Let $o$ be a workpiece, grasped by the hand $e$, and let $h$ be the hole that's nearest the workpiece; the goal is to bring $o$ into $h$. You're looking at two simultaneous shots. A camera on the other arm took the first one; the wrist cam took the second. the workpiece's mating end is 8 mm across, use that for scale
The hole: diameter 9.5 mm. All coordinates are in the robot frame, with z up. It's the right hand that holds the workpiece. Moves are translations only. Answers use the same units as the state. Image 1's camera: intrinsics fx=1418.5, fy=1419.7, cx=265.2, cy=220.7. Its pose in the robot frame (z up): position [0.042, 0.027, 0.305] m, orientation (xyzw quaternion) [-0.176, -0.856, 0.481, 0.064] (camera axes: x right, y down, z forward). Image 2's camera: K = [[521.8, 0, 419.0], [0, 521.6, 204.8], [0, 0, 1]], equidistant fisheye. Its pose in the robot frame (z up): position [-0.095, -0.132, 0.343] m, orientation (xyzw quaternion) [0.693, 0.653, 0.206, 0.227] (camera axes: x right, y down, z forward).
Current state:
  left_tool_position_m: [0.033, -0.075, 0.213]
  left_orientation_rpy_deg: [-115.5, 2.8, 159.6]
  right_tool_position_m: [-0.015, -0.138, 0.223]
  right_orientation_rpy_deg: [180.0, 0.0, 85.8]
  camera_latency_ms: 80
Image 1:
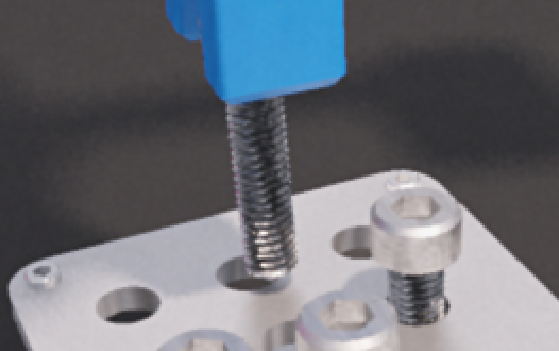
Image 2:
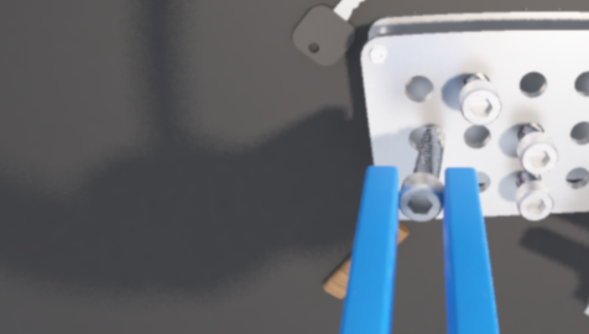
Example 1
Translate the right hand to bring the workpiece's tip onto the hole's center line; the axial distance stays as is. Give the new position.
[-0.013, -0.142, 0.223]

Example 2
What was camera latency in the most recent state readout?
80 ms
